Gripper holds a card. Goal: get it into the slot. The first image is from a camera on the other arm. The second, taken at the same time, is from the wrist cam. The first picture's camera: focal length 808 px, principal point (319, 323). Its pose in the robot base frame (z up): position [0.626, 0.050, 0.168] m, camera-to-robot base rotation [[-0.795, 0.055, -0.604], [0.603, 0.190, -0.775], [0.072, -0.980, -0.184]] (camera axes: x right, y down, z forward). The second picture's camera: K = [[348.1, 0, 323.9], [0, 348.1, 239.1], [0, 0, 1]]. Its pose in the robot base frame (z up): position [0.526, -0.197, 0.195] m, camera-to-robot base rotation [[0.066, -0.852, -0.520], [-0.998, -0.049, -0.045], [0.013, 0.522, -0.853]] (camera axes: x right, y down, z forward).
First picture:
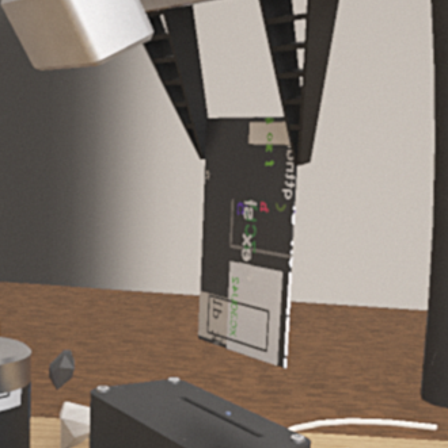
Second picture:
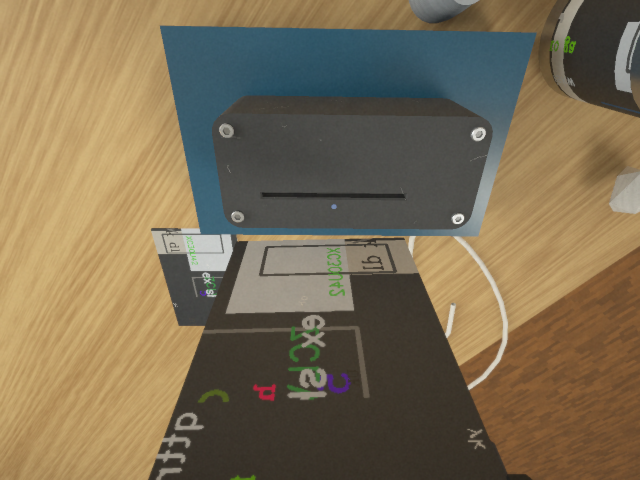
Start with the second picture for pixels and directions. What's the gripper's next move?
Shift the card 6 mm to the right and 4 mm toward the viewer. Then slide it straight in.
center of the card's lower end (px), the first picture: (239, 352)
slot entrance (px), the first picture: (218, 415)
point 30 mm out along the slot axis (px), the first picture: (222, 338)
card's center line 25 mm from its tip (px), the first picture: (242, 286)
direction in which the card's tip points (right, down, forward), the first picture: [-0.06, 0.98, 0.18]
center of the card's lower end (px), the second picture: (320, 240)
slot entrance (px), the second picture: (334, 196)
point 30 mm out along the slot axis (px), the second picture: (338, 236)
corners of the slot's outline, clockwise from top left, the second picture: (263, 193), (405, 194), (404, 198), (263, 197)
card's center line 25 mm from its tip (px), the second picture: (321, 289)
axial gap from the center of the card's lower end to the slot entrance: 26 mm
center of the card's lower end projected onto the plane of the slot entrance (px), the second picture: (320, 205)
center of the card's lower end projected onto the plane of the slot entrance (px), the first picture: (235, 417)
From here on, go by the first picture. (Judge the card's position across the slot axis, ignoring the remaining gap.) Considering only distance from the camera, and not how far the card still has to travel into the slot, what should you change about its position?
Move it farther from the camera
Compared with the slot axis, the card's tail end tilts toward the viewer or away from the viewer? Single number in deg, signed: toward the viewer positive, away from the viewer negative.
-0.3
